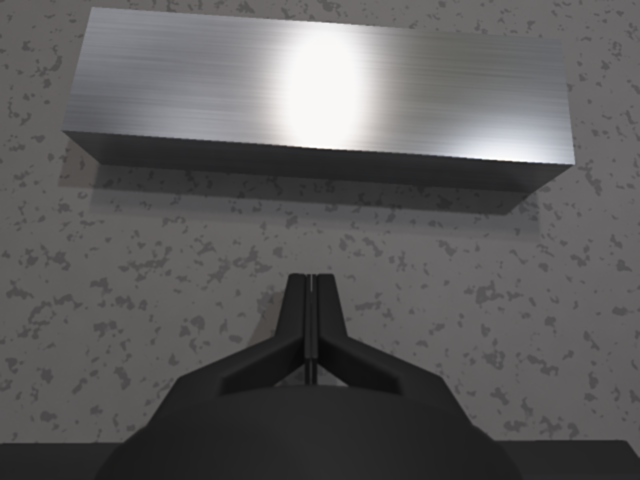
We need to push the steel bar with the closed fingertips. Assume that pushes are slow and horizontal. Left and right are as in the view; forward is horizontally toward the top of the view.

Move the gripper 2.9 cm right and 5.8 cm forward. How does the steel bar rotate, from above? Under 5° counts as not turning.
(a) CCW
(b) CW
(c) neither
a
